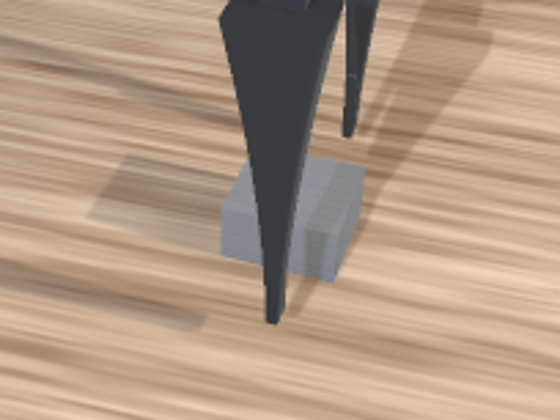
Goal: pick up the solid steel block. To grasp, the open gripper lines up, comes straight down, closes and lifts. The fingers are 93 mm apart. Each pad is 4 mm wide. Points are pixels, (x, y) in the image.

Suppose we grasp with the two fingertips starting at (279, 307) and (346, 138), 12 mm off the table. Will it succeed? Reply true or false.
true
